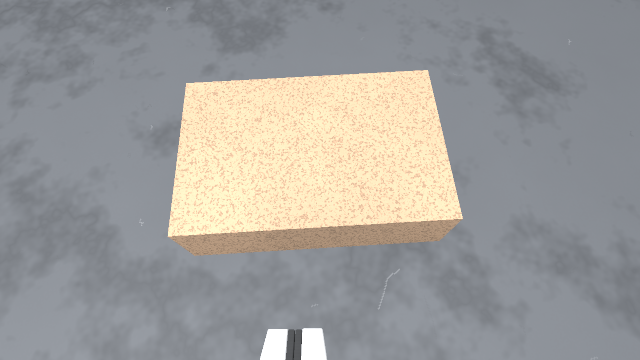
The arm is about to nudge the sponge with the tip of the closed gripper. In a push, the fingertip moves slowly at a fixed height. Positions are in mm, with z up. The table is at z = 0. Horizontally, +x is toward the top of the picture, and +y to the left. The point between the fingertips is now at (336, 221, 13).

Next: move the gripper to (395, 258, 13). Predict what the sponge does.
It slides, and turns clockwise by about 25° (seen from above).

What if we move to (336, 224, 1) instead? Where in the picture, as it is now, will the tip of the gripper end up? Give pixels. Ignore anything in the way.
(290, 341)
